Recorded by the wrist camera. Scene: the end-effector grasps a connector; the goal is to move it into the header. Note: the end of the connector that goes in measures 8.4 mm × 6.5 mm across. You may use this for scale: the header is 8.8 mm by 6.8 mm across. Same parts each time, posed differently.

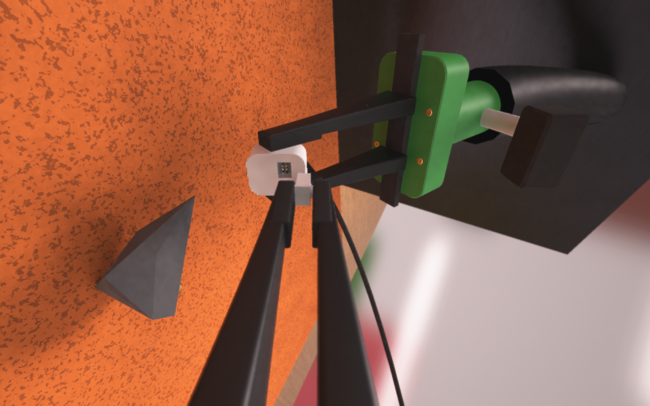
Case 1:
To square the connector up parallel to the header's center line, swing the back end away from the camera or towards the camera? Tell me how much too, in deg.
away, 2°

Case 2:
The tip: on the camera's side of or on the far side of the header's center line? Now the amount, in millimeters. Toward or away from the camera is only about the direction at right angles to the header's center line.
far side, 2 mm

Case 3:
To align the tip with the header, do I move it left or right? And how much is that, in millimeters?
left, 11 mm

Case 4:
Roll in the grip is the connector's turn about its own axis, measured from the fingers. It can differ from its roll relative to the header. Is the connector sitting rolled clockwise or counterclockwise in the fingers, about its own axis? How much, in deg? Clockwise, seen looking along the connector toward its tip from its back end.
0°
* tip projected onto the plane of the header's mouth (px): (304, 177)
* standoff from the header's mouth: 3 mm

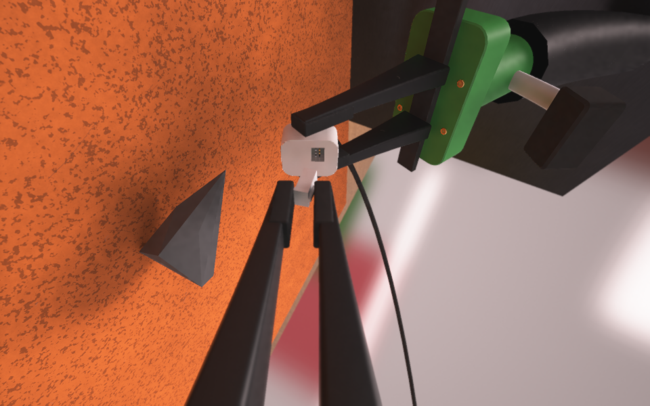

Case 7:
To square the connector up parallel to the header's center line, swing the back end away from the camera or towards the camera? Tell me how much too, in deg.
towards, 3°

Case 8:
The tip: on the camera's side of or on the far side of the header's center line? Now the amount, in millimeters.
far side, 3 mm

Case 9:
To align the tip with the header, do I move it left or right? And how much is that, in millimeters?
right, 3 mm

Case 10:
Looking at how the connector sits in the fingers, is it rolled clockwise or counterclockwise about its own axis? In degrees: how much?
0°
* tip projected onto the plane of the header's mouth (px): (311, 159)
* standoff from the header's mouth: 12 mm

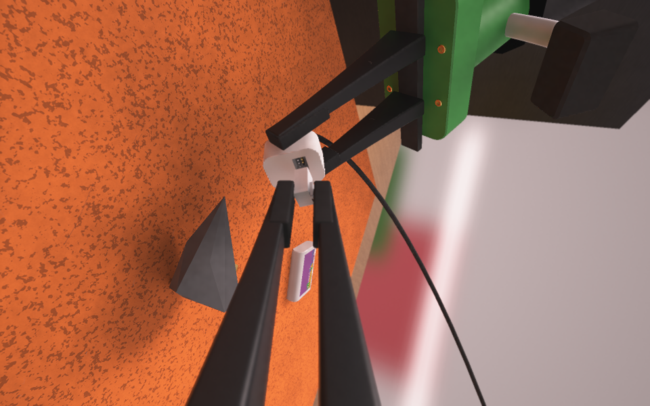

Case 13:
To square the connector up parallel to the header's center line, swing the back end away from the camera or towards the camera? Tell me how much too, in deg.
towards, 3°

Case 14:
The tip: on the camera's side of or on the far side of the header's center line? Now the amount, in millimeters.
far side, 1 mm

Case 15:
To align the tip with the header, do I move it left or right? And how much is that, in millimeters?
left, 1 mm

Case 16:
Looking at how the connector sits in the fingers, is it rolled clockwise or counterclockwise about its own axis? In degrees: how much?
counterclockwise, 16°
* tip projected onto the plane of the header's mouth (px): (303, 165)
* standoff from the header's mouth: 7 mm

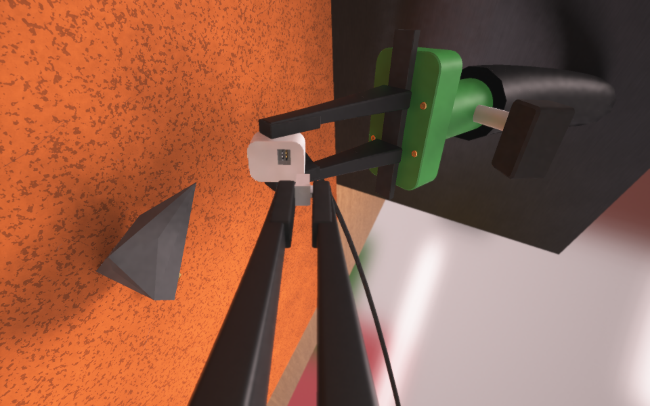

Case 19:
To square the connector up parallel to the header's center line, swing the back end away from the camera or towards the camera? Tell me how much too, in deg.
away, 4°

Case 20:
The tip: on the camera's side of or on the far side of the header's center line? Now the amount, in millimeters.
far side, 6 mm

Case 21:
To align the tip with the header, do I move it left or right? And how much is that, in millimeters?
left, 11 mm

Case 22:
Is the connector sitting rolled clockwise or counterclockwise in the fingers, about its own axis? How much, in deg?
0°
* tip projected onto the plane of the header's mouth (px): (304, 171)
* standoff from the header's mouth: 12 mm

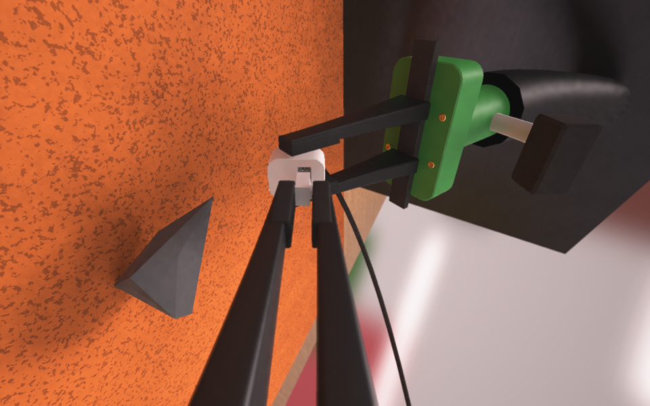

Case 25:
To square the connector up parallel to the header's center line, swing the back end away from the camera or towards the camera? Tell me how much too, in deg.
0°

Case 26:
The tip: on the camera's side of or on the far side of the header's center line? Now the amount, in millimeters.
0 mm

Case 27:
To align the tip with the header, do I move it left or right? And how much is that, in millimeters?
0 mm

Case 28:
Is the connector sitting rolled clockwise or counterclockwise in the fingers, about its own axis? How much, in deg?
0°
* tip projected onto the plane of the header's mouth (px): (304, 174)
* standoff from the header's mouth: 5 mm
